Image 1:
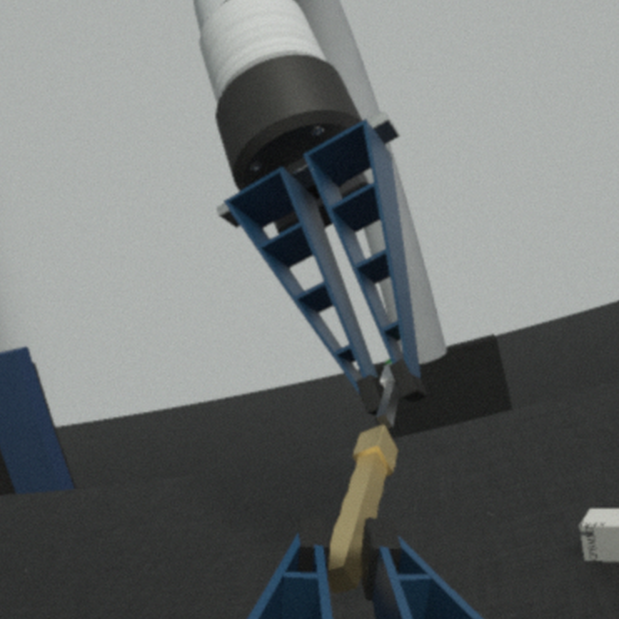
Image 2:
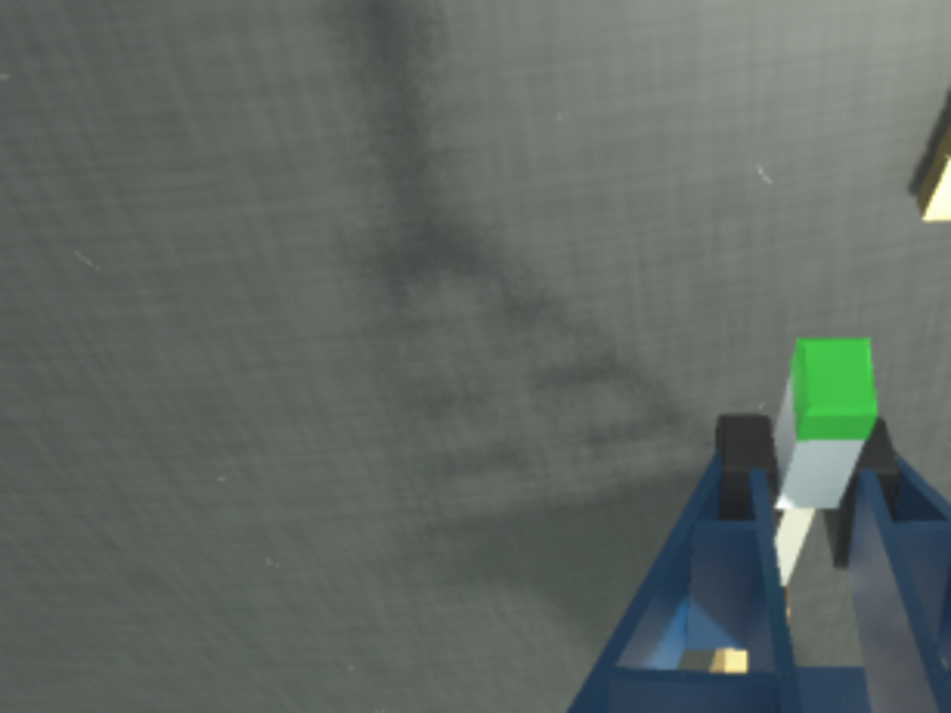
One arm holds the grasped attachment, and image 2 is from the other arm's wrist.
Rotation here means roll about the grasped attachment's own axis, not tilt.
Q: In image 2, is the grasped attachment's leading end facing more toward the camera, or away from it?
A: toward
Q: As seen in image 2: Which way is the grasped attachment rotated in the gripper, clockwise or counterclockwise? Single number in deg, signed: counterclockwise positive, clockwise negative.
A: -32.3
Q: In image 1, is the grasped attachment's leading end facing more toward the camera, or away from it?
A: away
